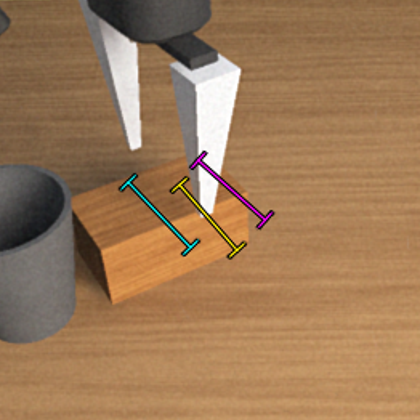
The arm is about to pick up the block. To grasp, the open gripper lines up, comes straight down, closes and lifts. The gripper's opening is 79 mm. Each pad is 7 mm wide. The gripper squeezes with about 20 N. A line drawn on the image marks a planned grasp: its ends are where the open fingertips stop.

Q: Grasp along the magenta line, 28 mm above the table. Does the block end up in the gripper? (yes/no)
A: no
